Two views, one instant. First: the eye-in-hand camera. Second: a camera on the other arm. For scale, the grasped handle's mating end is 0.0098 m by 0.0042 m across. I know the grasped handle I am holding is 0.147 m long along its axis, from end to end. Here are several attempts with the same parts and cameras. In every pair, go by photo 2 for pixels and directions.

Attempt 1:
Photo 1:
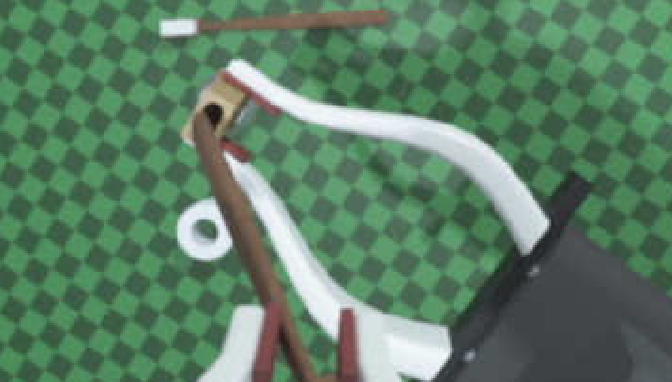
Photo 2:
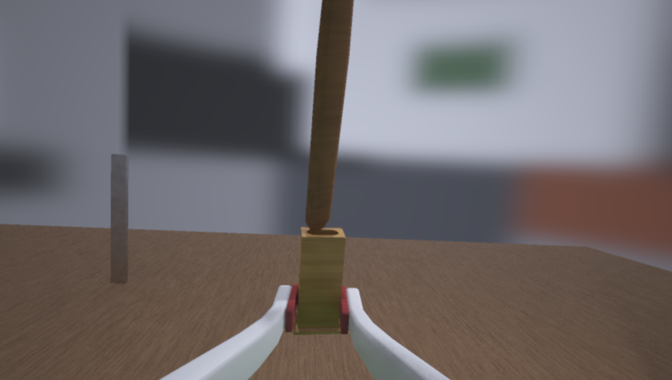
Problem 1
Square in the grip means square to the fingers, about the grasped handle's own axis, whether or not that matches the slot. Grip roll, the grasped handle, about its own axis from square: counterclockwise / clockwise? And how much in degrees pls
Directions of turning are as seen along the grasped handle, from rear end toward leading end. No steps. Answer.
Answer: 2° clockwise
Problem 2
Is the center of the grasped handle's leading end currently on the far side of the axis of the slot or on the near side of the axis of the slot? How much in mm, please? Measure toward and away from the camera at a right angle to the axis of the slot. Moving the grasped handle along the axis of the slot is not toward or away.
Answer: 2.3 mm to the far side
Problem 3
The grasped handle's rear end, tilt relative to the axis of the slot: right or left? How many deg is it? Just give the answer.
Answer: 2° right
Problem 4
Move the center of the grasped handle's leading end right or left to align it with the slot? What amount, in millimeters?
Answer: 2.2 mm right
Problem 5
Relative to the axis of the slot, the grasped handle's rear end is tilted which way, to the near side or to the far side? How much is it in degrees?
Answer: 21° to the near side

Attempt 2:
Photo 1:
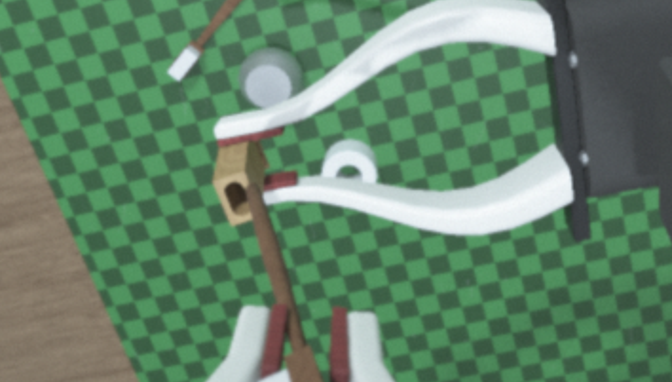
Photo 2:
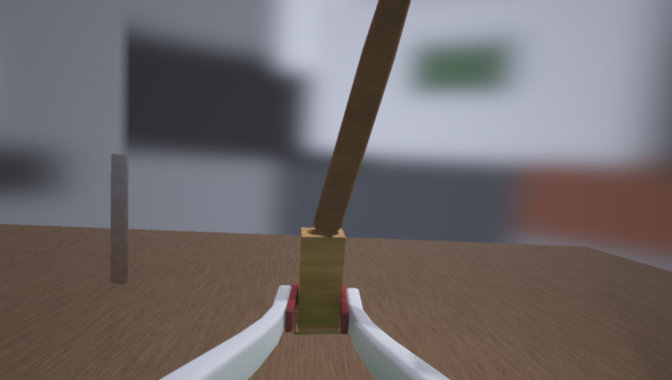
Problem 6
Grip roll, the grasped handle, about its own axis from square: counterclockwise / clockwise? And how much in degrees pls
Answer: 24° counterclockwise
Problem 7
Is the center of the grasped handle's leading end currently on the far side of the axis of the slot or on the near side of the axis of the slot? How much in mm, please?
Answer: 5.5 mm to the near side
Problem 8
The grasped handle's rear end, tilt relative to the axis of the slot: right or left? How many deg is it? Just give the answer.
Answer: 12° right
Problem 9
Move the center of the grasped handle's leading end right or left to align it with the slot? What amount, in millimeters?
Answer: 0.6 mm left
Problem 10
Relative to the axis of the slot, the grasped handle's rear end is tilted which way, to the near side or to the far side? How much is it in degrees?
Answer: 9° to the near side

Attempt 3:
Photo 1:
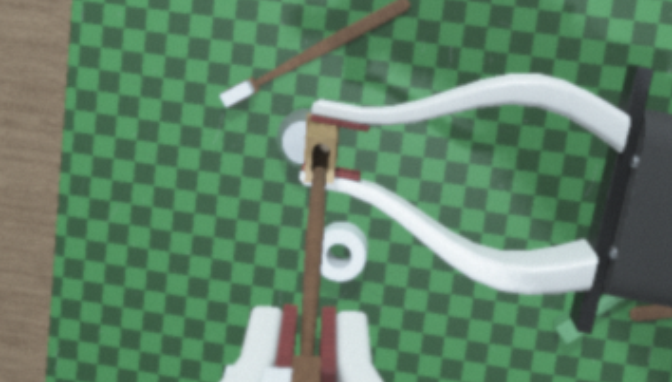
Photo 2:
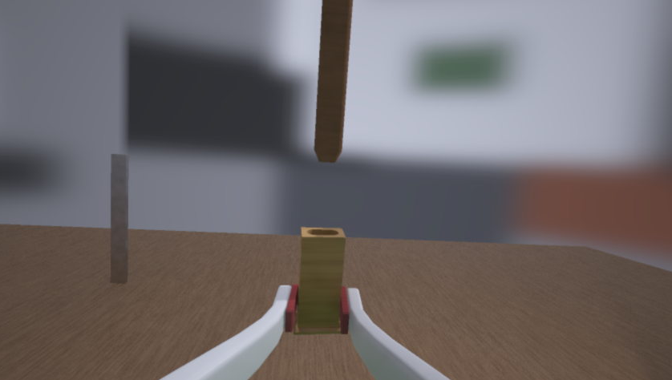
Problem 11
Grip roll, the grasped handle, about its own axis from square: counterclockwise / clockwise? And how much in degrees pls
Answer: 0°
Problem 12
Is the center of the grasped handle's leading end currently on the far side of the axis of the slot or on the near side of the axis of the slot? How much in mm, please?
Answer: 0.0 mm
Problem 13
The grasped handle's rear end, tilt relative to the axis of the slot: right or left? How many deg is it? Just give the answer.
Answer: 0°
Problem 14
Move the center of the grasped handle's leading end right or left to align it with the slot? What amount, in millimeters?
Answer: 0.0 mm
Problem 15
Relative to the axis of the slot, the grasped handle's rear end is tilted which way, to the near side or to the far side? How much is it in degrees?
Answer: 0°

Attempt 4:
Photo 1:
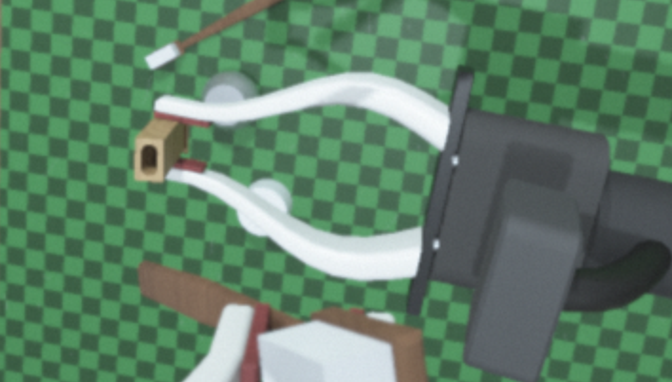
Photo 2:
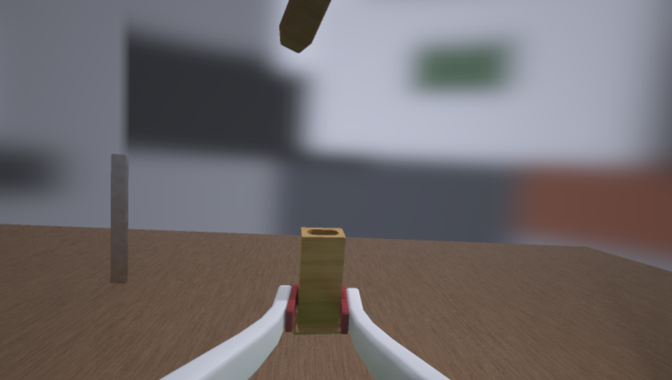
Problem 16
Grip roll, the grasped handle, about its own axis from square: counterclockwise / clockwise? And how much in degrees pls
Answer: 12° counterclockwise
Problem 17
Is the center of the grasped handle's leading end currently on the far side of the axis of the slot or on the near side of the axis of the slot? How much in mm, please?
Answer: 14.3 mm to the near side
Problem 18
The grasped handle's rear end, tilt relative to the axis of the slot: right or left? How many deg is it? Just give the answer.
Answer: 23° right
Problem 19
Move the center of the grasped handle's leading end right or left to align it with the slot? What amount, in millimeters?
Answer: 13.4 mm right
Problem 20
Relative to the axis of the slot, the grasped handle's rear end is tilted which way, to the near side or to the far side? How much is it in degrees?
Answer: 26° to the near side

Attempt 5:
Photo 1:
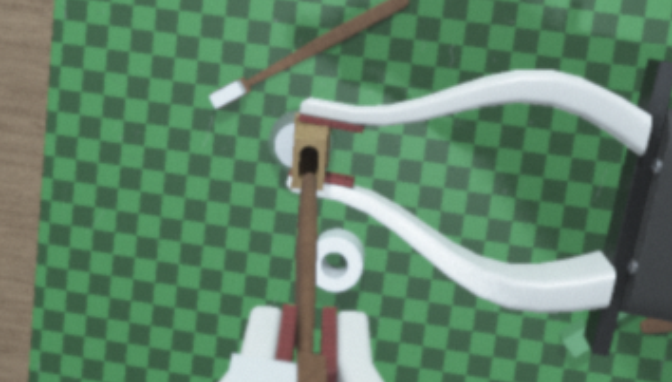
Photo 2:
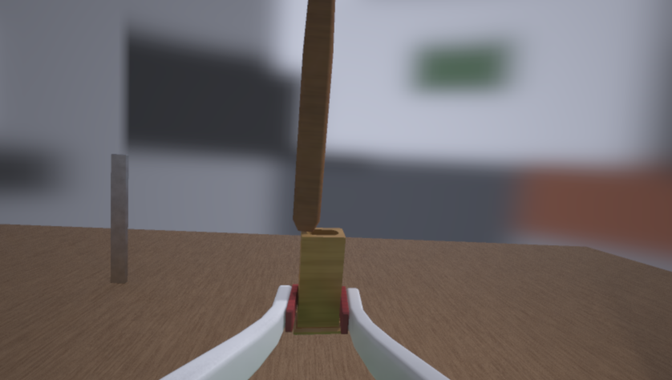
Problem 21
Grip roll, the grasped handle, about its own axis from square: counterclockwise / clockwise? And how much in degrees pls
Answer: 8° clockwise
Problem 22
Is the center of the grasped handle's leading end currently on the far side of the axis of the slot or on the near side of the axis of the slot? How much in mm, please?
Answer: 0.8 mm to the near side
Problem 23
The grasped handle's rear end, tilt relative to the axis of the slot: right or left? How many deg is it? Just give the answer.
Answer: 1° right
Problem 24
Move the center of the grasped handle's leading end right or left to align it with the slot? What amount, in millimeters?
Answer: 6.3 mm right
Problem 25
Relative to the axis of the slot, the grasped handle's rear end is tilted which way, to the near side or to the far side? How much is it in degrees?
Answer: 1° to the near side

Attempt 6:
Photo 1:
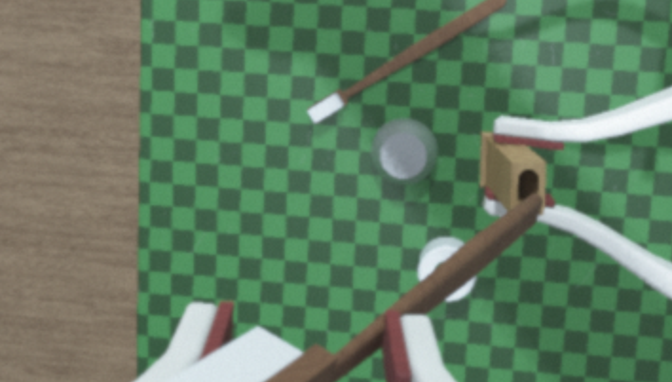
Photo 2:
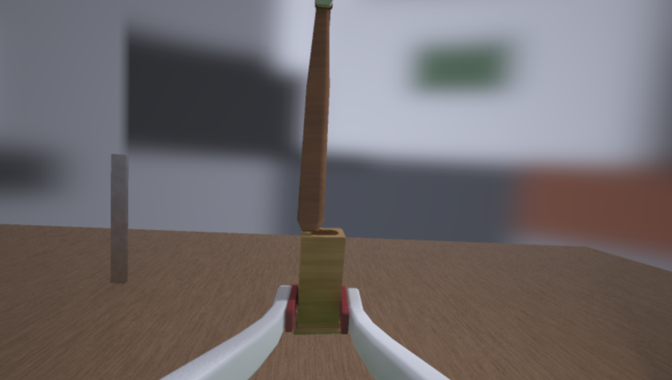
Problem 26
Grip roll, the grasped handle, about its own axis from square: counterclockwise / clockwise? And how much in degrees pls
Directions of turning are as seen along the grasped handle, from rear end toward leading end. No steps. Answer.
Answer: 12° clockwise
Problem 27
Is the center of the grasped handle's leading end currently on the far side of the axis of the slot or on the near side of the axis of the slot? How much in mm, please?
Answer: 2.8 mm to the near side
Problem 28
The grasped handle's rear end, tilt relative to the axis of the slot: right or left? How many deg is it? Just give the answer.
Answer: 0°
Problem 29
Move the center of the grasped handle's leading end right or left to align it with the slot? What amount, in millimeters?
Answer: 4.7 mm right
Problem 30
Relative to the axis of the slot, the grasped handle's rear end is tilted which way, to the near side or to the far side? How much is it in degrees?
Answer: 30° to the far side
